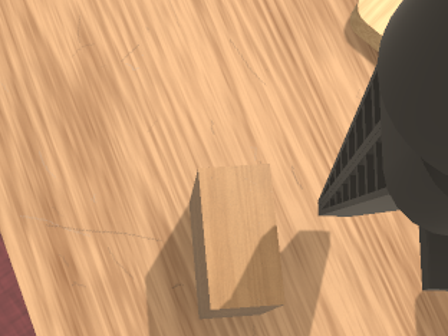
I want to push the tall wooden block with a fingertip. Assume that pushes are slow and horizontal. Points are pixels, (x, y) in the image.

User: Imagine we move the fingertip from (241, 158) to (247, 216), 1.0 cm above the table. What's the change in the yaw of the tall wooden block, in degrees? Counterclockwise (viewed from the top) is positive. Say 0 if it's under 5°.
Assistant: -8
